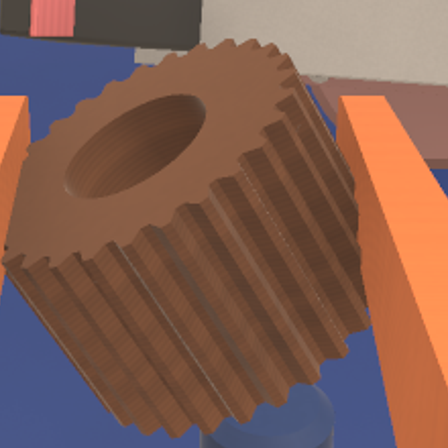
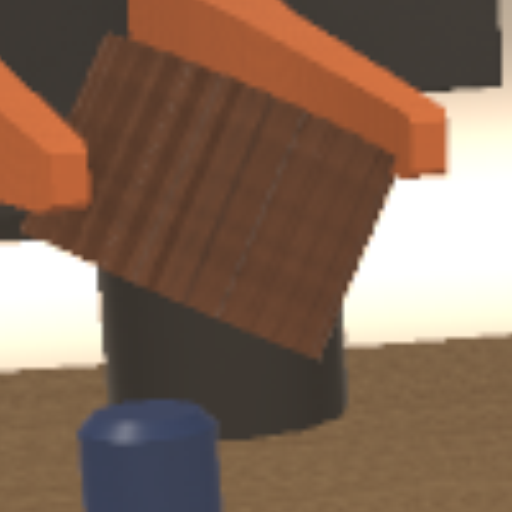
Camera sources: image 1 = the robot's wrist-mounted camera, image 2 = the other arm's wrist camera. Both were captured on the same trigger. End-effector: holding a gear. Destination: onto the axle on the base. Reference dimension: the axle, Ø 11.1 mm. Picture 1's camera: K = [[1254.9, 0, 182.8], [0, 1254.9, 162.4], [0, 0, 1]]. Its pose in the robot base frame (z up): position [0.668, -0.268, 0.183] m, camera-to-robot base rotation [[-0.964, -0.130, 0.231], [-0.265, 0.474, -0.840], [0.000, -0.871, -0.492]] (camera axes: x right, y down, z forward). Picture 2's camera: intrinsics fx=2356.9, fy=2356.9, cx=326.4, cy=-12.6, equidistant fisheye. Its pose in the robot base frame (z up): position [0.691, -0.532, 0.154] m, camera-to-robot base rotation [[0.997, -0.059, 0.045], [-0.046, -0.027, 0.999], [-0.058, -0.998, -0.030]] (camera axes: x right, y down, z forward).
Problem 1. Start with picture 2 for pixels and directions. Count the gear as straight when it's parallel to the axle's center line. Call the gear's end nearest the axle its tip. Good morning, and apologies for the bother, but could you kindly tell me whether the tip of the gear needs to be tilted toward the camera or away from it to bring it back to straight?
Away
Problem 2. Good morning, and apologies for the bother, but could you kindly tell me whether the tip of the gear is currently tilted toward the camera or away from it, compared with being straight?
Toward
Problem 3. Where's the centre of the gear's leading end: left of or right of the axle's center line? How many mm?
right, 2 mm
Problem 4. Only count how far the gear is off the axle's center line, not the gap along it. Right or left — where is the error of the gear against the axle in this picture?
Right
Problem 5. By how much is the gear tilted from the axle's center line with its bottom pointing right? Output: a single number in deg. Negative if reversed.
-27
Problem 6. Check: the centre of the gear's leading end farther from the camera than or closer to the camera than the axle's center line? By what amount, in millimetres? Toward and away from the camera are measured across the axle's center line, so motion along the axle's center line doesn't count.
farther, 1 mm
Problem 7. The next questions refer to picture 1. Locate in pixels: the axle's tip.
[267, 400]
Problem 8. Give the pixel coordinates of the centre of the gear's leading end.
[239, 310]
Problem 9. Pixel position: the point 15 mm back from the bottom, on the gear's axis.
[147, 165]
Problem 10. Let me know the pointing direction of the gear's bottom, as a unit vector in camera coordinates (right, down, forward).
[0.47, 0.76, 0.45]
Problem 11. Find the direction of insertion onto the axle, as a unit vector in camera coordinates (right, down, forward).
[0.00, 0.87, 0.49]
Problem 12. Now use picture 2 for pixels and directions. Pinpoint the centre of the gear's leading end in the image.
[169, 295]
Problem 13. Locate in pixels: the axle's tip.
[145, 411]
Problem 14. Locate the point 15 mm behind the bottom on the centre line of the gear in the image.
[243, 123]
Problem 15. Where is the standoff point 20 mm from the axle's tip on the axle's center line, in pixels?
[129, 162]
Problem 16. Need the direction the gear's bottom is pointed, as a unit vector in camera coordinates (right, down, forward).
[-0.39, 0.91, -0.13]
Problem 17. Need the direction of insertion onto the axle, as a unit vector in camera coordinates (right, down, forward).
[0.06, 1.00, 0.03]
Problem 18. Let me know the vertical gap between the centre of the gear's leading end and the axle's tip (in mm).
9 mm
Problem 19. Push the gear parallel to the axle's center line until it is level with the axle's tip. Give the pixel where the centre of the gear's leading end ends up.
[176, 407]
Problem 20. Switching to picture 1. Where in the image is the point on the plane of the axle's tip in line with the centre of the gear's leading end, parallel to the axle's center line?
[236, 400]
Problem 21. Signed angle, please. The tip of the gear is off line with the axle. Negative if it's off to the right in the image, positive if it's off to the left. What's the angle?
-28°
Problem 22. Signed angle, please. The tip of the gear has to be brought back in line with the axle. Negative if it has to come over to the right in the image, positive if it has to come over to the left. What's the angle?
28°
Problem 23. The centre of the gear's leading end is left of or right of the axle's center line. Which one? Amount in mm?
left, 3 mm
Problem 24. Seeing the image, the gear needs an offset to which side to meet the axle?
The right
